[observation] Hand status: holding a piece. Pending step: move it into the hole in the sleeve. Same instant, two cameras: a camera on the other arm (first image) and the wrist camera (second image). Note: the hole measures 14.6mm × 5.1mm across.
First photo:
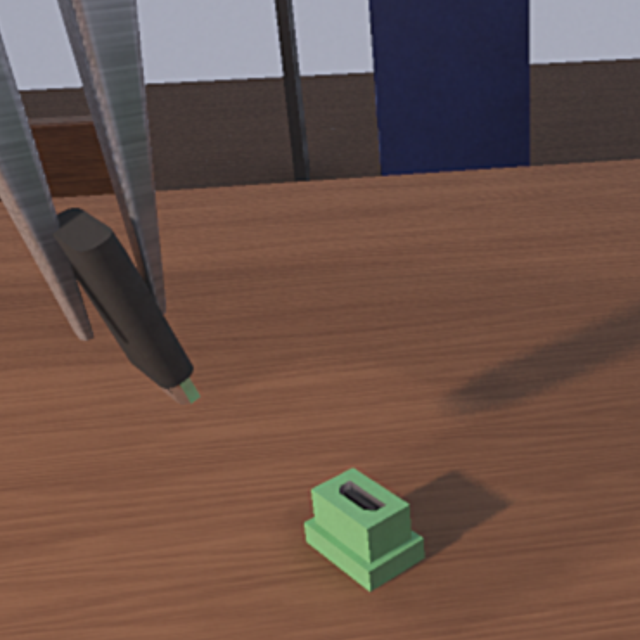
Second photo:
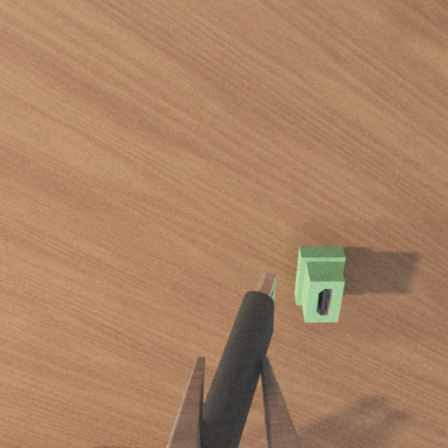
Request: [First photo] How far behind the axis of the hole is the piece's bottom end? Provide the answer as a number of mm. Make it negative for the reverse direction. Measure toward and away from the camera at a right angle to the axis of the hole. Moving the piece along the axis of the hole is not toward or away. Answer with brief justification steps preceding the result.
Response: The first photo: tip at (177, 390), hole at (359, 496)
The second photo: tip at (268, 287), hole at (324, 302)
Let g be the gap along the axis, d the offset away from the first photo's camera, and s the offset to the right in the first photo
s ≈ -38.4 mm
In the first photo it looks 30.3 mm out along the axis: 0.81 g + 0.58 d + 0.06 s = 30.3
In the second photo it looks -6.9 mm out along the axis: 0.77 g - 0.48 d + 0.42 s = -6.9
Solving: g = 25.1 mm, d = 21.1 mm
So: 21.1
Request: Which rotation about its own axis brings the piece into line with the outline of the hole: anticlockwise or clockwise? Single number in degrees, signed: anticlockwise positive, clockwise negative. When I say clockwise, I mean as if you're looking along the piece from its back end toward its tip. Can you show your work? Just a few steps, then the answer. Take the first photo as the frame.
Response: Across its tip, its midline runs from (170, 396) to (185, 384)
Matched to the hole, that would run from (169, 396) to (185, 385)
So it's rolled about 1° anticlockwise
So: -1
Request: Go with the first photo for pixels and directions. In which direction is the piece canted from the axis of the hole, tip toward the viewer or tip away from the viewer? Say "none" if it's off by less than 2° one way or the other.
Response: Away
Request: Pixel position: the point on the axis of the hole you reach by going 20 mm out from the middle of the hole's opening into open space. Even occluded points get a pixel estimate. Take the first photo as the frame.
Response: (352, 426)
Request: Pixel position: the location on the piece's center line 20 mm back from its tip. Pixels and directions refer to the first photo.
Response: (141, 332)
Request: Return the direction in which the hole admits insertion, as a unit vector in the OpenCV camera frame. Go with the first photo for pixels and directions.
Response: [0.02, 0.91, 0.42]
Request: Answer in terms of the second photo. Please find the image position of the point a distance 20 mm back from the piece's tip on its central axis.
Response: (248, 346)
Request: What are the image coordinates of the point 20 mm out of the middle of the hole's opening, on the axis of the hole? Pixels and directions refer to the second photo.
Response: (333, 348)
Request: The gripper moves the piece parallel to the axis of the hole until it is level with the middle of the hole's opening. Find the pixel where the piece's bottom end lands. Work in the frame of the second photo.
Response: (262, 229)
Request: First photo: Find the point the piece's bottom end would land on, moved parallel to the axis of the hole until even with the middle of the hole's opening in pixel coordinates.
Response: (194, 478)
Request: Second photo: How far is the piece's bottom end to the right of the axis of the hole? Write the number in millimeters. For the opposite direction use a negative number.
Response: -17.4
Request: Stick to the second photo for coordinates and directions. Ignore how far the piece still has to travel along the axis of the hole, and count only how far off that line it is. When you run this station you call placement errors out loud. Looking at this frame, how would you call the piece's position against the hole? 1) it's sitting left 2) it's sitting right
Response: 1
